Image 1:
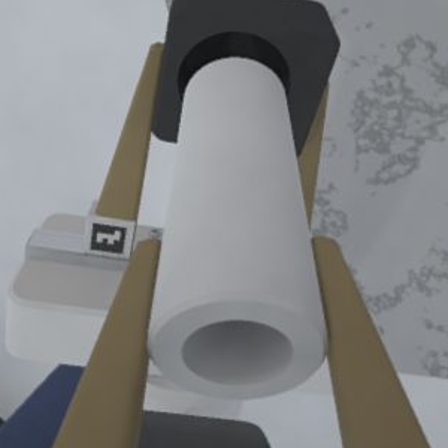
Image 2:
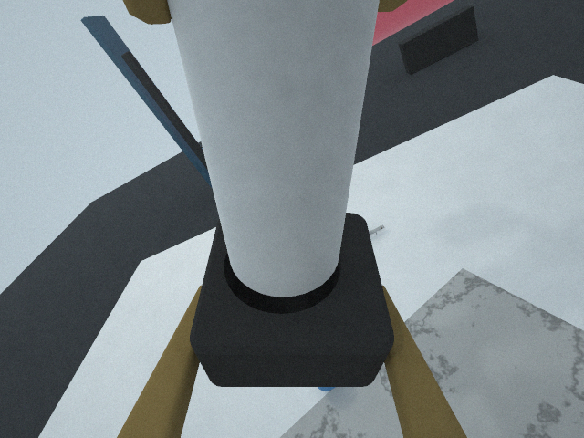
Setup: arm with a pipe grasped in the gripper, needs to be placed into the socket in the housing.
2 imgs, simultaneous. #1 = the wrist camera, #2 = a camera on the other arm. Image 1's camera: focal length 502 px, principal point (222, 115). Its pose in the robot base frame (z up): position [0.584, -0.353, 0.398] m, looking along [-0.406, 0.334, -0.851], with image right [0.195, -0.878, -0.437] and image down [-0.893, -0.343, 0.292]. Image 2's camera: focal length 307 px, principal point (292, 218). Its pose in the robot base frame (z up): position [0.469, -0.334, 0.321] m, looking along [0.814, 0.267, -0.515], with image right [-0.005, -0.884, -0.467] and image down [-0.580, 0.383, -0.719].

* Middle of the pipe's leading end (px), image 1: (234, 103)
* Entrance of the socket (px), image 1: (233, 84)
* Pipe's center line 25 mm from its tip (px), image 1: (235, 158)
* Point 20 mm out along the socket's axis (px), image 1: (234, 122)
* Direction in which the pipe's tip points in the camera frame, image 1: [0.02, -0.55, 0.84]
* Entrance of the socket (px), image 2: (282, 260)
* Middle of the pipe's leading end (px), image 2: (284, 249)
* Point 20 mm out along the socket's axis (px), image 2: (281, 208)
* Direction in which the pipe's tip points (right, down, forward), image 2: [0.01, 0.72, 0.70]
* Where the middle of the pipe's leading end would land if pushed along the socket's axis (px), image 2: (284, 265)
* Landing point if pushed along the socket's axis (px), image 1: (234, 90)
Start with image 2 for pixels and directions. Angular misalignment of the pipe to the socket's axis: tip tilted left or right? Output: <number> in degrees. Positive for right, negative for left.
0
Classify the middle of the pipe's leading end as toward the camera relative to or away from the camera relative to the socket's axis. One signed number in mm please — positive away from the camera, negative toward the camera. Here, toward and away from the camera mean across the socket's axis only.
-2
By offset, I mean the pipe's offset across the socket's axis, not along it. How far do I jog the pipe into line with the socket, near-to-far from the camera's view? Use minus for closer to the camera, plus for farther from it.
+2 mm
